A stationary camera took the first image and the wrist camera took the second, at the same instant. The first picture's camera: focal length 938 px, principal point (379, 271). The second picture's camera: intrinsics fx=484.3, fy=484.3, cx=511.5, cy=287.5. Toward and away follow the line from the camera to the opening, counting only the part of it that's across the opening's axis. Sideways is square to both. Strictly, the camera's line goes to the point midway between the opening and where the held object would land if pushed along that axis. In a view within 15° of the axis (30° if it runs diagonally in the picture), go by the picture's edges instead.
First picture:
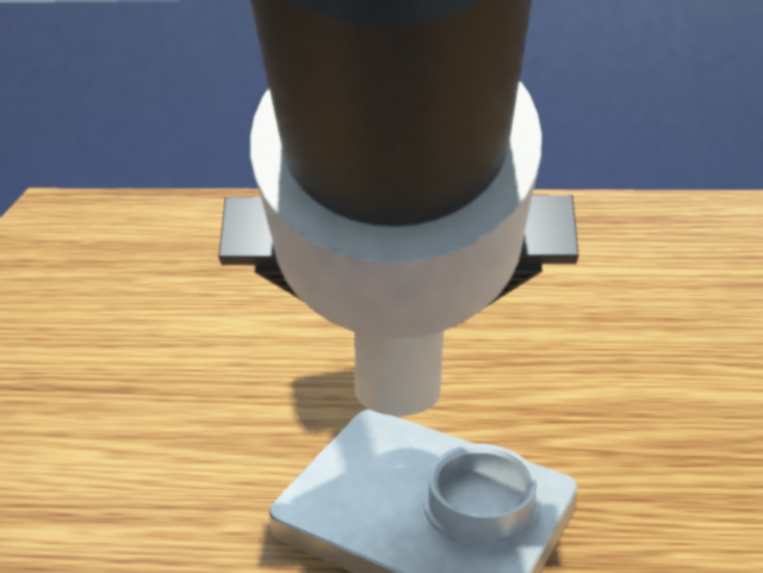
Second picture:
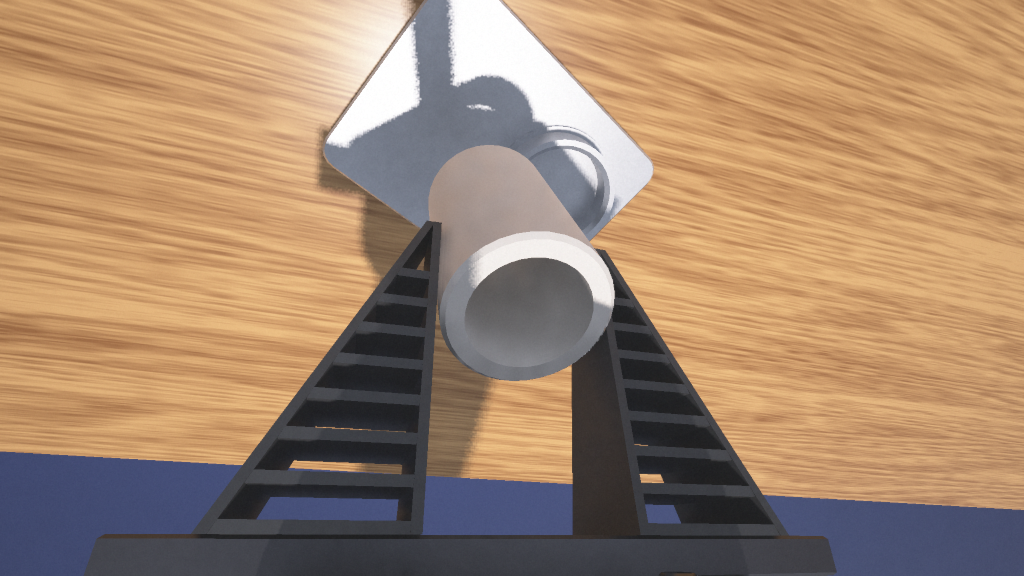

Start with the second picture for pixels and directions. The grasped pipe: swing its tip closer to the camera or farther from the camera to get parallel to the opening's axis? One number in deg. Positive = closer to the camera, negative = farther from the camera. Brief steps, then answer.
If it were straight, the grasped pipe would be seen about 22° from end-on
It's seen about 23° from end-on
Its tail end leans 23 - 22 = 1° farther from the camera, so its tip points closer to the camera
=> -1

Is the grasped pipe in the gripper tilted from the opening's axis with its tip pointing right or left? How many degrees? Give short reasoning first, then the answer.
Tip at (488, 204)
50 mm back along its center line: (524, 301)
If it were straight, that would be at (516, 300)
The difference has a component of 6.3 px right
At about 5.25 px/mm, that's 6.3 / 5.25 = 1.2 mm
Its tail end leans asin(1.2 / 50) = 1° that way, so its tip points left
=> 1° left

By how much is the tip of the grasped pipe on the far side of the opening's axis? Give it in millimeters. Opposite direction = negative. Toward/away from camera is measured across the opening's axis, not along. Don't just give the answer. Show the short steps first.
The second picture: tip at (488, 204), opening at (559, 198)
The first picture: tip at (397, 389), opening at (482, 479)
Let g be the gap along the axis, d the offset away from the second picture's camera, and s the offset to the right in the second picture
s ≈ -20.8 mm
In the second picture it looks -9.7 mm out along the axis: 0.42 g + 0.9 d + 0.12 s = -9.7
In the first picture it looks 31.0 mm out along the axis: 0.75 g - 0.46 d + 0.47 s = 31.0
Solving: g = 38.5 mm, d = -25.9 mm
=> -25.9

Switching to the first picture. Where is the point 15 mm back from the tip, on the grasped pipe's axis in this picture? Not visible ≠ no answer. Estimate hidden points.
(398, 356)

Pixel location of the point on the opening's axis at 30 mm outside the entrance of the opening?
(485, 417)

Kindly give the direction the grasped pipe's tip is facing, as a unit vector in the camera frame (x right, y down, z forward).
[-0.01, 0.87, 0.49]

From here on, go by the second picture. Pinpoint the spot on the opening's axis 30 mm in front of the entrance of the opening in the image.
(581, 231)

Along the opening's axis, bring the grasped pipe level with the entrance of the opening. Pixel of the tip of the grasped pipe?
(475, 163)

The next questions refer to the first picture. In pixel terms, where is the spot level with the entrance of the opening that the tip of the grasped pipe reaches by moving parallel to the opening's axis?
(399, 468)
